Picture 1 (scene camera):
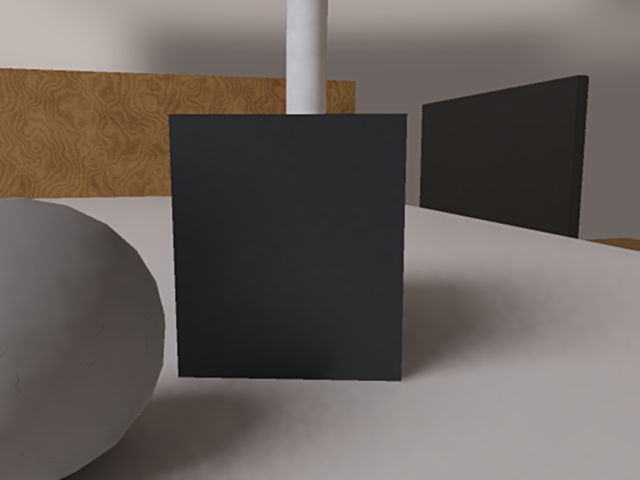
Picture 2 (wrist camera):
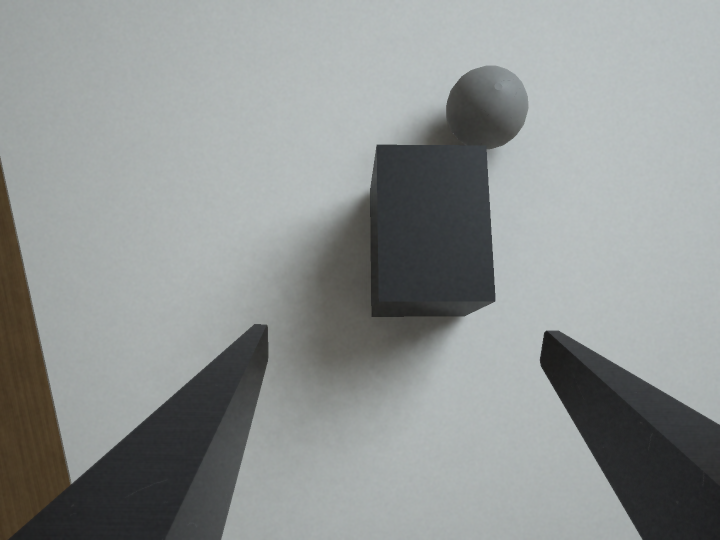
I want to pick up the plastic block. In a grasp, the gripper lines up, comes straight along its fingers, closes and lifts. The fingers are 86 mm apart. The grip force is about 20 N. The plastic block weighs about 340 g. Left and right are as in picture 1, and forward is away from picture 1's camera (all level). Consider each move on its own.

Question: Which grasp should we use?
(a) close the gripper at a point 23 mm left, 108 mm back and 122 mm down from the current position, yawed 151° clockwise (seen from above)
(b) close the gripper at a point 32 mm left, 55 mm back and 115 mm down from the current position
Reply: (b)

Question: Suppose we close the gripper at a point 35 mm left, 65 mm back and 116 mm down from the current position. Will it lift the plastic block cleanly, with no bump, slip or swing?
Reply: Yes.

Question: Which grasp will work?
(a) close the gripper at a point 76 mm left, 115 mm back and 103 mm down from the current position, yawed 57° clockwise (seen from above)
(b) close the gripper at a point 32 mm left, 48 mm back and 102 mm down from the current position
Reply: (b)

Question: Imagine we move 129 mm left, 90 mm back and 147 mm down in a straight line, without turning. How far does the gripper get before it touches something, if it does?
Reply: About 147 mm
